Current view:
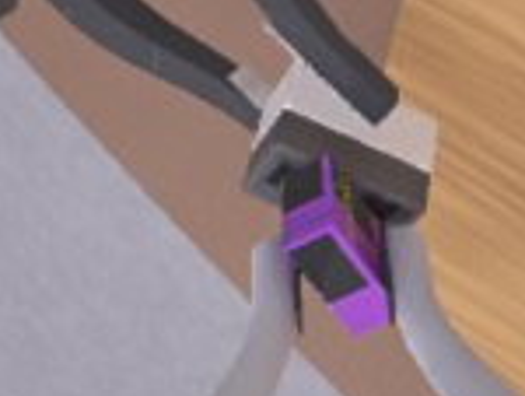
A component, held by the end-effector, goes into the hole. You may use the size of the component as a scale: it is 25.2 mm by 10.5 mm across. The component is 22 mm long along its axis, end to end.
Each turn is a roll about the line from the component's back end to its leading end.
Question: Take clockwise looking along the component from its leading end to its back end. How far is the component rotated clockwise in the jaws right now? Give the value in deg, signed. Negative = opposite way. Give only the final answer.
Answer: 26
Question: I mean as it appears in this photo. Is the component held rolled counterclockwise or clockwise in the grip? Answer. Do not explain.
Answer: counterclockwise
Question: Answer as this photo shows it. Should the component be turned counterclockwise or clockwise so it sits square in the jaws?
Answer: clockwise
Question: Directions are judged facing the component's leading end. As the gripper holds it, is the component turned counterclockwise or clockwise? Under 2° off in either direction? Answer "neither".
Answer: clockwise
